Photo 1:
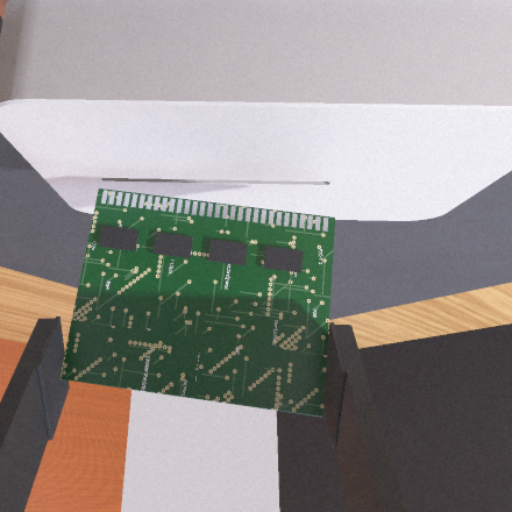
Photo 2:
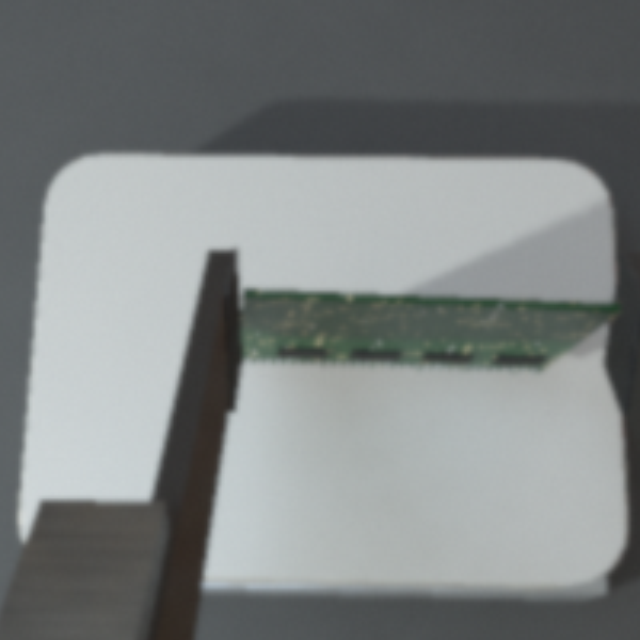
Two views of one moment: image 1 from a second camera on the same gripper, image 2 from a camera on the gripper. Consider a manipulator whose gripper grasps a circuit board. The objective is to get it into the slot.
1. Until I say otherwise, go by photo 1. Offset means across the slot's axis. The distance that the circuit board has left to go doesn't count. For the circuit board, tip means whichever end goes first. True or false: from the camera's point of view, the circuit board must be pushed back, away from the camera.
True
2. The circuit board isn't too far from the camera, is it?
No, it isn't.
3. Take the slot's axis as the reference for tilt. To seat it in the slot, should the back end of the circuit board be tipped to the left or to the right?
right
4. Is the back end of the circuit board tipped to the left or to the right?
left
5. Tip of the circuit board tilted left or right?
Right
